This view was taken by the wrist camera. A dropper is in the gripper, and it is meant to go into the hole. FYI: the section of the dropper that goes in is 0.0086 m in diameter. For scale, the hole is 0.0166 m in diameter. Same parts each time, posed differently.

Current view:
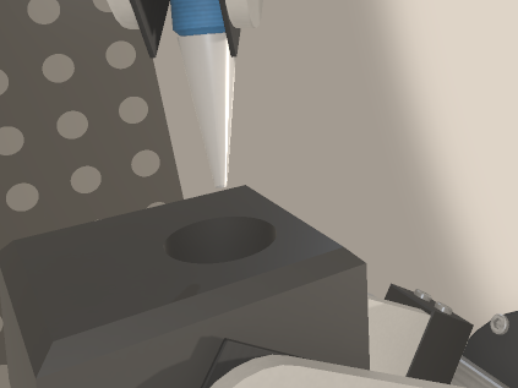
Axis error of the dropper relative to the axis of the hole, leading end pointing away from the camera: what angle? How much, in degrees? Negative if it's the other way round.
-7
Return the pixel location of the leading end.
(221, 186)

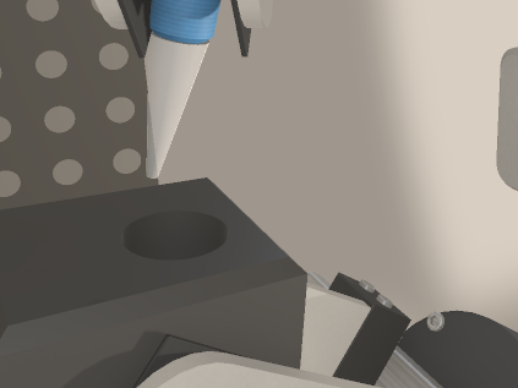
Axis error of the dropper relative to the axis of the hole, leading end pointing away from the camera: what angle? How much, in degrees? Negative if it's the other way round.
+2
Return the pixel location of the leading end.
(152, 176)

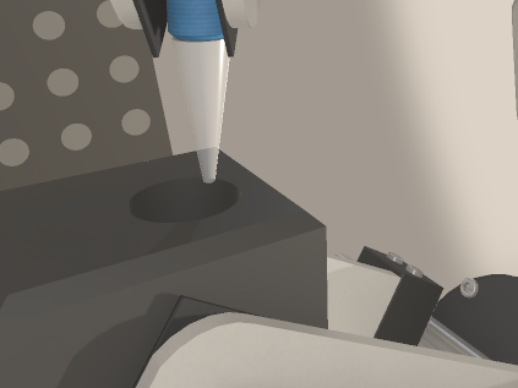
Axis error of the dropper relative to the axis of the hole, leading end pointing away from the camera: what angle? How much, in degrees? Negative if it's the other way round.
0
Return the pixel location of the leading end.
(209, 180)

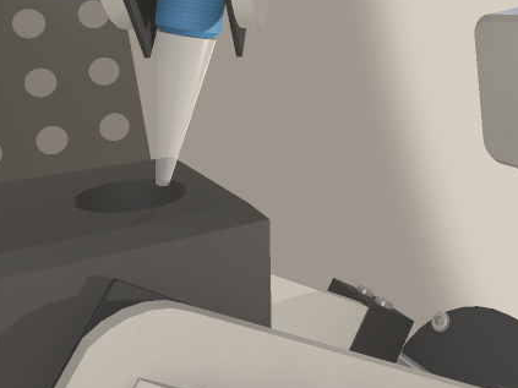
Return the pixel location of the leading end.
(162, 184)

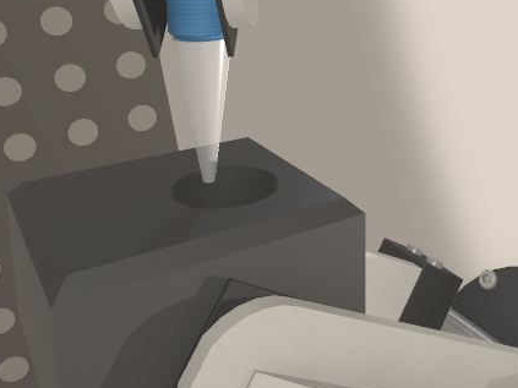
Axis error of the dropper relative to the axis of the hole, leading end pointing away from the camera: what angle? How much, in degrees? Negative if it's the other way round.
0
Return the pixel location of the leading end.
(209, 180)

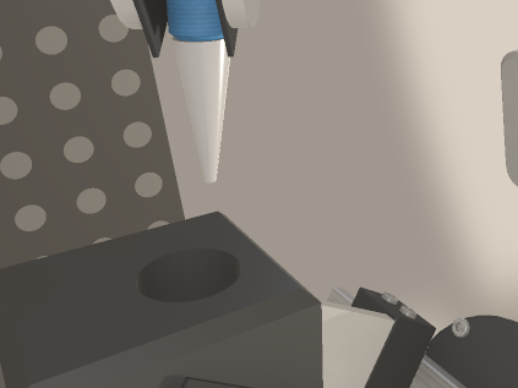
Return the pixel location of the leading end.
(210, 180)

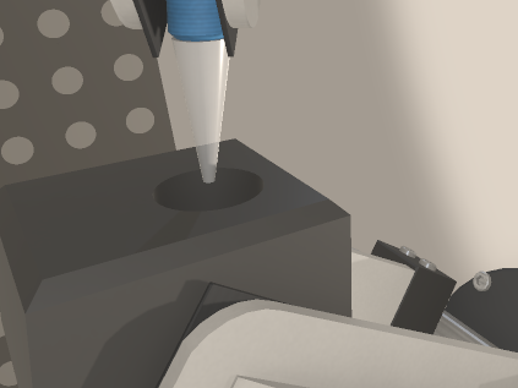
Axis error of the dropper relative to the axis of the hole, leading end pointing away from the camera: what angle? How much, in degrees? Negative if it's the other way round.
0
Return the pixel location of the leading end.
(209, 180)

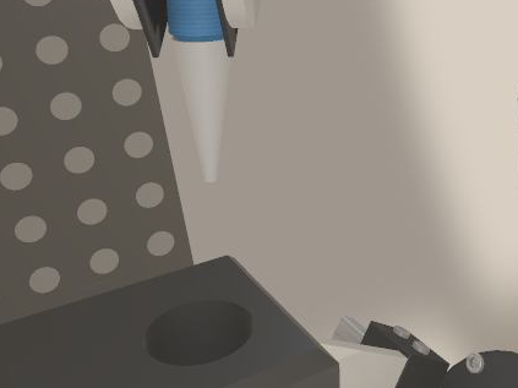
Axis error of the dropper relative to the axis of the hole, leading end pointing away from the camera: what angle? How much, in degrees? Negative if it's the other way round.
0
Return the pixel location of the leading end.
(210, 180)
